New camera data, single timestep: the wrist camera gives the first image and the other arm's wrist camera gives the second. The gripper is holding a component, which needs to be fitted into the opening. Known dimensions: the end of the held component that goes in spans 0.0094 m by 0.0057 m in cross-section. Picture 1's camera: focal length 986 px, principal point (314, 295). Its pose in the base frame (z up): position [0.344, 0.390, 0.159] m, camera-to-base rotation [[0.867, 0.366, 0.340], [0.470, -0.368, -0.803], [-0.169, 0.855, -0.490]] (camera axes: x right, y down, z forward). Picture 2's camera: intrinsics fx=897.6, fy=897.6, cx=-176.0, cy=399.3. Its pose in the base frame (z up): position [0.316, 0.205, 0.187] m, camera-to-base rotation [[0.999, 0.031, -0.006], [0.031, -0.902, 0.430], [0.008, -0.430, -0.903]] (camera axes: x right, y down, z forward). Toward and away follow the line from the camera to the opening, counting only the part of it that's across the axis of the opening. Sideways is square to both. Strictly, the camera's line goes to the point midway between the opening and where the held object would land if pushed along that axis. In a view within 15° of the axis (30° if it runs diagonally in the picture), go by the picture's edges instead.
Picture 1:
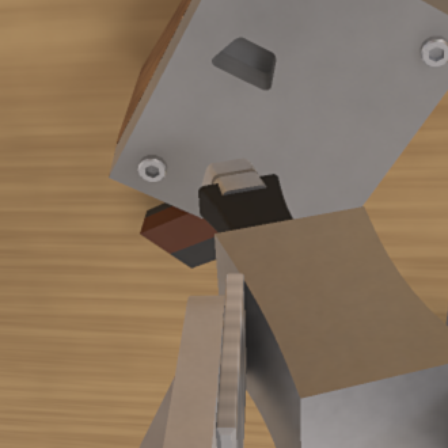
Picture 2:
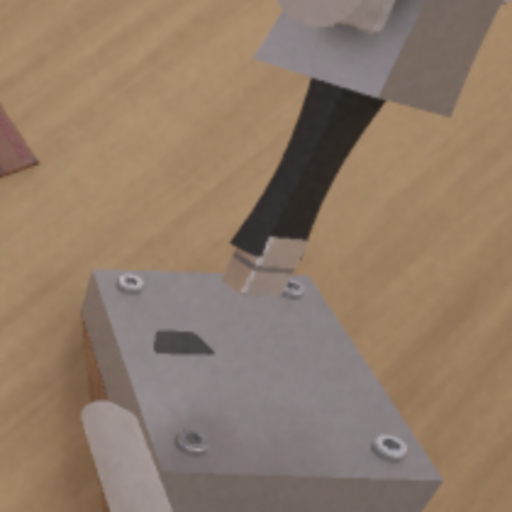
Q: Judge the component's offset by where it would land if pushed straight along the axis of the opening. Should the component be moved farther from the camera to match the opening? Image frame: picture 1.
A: No
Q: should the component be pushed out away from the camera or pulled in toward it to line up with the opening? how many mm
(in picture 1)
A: pulled in toward the camera, 9.3 mm
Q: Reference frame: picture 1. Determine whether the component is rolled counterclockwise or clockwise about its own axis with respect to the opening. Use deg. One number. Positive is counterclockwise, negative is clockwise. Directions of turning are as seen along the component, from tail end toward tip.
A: 29.0
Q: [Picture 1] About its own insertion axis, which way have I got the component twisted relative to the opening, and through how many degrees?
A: Counterclockwise, through 29.0 degrees.
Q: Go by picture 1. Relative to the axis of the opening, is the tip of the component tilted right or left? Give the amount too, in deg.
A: left, 17.7 degrees
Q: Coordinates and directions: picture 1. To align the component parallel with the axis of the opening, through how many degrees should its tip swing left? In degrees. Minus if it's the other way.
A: -17.7
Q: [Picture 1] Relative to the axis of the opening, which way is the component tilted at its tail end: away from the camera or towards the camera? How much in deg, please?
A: towards, 7.5 degrees
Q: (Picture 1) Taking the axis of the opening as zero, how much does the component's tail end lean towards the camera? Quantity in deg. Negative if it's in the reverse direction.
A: 7.5
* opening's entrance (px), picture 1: (248, 62)
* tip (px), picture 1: (228, 177)
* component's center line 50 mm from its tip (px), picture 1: (357, 393)
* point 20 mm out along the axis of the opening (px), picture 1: (244, 131)
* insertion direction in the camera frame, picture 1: [-0.02, -0.65, 0.76]
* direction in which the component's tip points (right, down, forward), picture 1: [-0.34, -0.54, 0.77]
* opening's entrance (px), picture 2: (180, 342)
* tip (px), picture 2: (246, 288)
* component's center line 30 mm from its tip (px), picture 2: (355, 77)
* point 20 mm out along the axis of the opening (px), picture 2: (218, 238)
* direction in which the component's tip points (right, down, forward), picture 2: [-0.25, 0.85, 0.46]
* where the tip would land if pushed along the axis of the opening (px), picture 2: (209, 379)
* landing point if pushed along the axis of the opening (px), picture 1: (233, 115)
